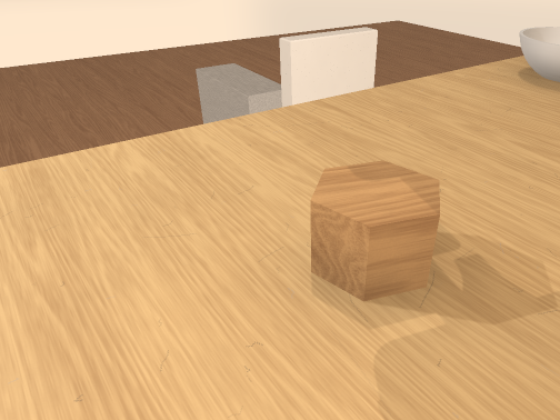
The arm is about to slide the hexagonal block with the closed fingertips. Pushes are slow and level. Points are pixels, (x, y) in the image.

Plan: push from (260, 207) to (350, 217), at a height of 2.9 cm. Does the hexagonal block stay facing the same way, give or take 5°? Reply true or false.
false
